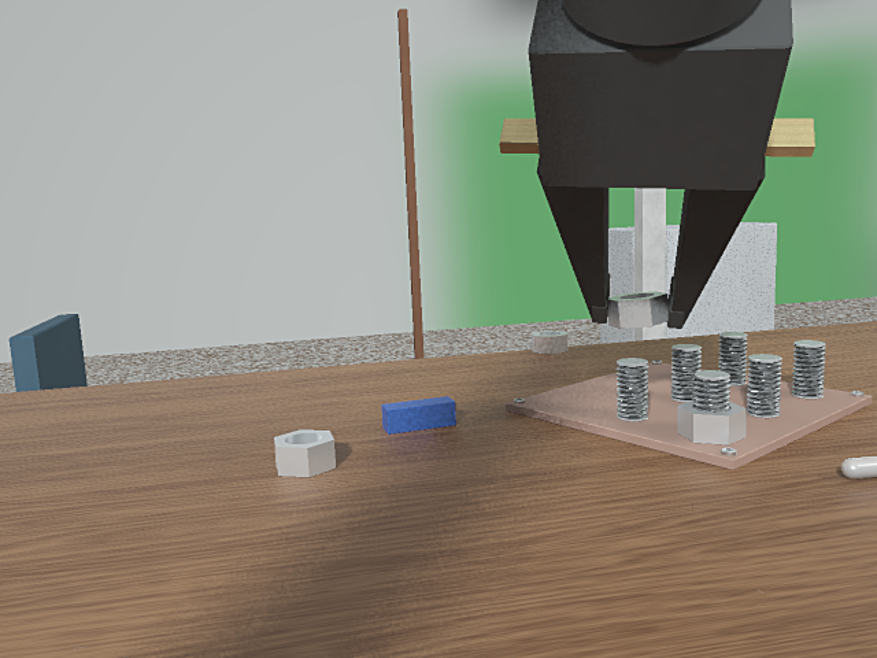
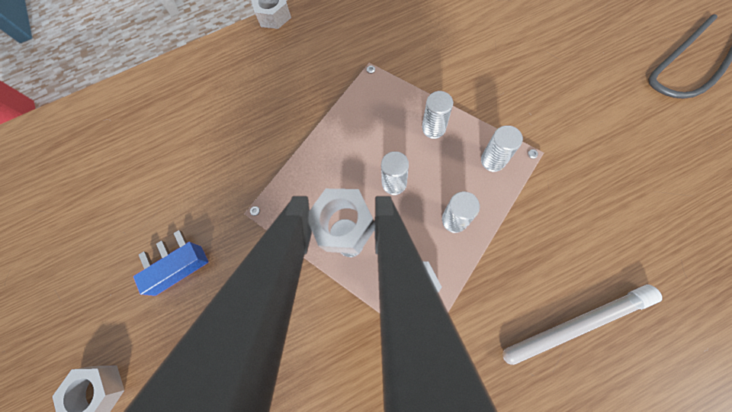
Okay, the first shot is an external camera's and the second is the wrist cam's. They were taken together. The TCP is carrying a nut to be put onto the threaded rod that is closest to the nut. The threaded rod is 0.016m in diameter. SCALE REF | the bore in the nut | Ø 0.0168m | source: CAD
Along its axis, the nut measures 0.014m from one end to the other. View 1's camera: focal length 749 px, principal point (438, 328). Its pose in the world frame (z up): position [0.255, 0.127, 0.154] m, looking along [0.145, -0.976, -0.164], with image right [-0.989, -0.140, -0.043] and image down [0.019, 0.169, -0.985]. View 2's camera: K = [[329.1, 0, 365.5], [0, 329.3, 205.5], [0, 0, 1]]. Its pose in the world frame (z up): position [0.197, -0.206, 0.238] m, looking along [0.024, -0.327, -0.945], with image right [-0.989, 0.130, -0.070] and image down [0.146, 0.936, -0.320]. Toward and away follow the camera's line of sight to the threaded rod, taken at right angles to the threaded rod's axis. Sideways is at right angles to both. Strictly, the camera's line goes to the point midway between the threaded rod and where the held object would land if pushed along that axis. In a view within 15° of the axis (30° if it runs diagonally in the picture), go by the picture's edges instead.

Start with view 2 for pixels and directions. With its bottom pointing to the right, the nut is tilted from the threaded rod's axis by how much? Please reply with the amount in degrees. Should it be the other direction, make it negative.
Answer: 4.9
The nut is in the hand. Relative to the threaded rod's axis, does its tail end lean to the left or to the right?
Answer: left
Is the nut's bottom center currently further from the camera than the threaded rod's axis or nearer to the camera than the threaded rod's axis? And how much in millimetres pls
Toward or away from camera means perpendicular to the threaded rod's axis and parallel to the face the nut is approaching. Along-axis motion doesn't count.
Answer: nearer, 3 mm
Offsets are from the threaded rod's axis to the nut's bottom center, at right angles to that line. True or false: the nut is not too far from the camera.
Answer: True
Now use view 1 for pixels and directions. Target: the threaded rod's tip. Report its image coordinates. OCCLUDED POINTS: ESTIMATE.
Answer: (632, 360)
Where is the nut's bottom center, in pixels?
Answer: (639, 323)
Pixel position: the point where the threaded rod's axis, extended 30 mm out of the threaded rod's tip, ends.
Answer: (632, 301)
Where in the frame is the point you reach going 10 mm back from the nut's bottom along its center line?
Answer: (637, 303)
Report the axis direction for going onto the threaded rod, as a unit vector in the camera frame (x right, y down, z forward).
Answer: [0.04, 0.99, 0.16]
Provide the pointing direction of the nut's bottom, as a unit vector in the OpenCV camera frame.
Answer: [0.13, 0.98, 0.14]
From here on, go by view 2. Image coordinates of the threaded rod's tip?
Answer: (344, 232)
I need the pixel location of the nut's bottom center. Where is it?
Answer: (345, 225)
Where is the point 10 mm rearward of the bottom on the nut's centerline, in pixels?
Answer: (340, 219)
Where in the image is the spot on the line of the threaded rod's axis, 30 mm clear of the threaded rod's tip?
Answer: (335, 216)
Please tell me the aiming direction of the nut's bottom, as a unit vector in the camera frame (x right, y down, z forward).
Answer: [0.16, 0.31, 0.94]
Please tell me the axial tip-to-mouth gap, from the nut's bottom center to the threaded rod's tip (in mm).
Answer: 19 mm
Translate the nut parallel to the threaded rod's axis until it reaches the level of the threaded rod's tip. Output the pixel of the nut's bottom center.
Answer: (350, 235)
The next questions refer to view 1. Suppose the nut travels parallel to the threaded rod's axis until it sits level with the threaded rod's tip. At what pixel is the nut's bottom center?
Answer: (639, 361)
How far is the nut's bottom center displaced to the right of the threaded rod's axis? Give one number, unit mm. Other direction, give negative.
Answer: 3
